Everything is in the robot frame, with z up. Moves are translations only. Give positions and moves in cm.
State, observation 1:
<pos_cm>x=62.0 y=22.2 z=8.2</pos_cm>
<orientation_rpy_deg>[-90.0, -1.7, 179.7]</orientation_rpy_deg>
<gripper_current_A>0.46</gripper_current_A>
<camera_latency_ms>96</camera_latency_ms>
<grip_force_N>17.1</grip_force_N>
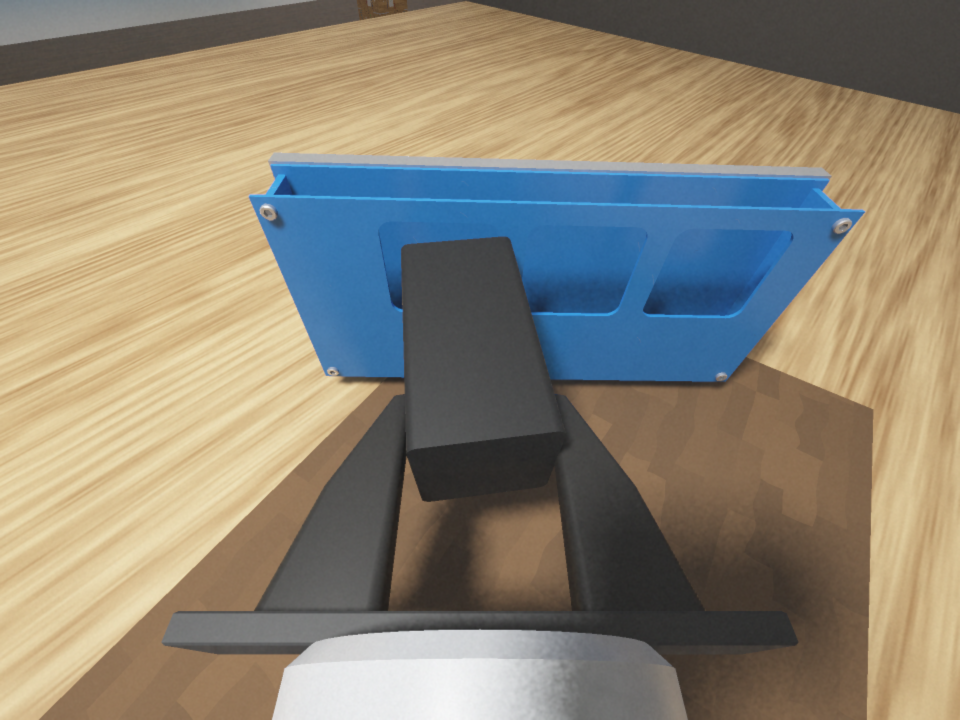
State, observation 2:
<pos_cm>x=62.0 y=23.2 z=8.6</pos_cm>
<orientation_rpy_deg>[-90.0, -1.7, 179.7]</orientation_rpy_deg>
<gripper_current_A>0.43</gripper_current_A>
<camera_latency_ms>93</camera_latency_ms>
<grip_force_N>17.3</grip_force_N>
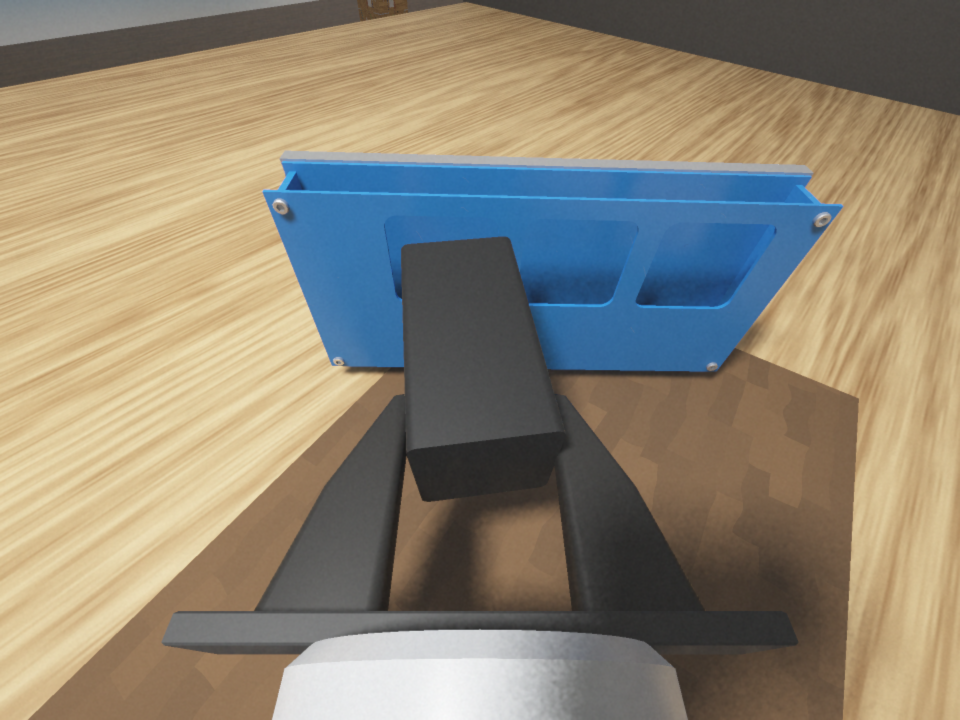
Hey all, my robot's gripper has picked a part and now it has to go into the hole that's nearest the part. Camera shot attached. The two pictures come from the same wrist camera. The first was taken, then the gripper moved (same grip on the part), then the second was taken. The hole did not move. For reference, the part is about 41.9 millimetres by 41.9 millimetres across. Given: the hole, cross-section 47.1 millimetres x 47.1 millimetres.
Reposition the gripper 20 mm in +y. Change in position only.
x=0.0 y=2.0 z=0.0
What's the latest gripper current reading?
0.43 A
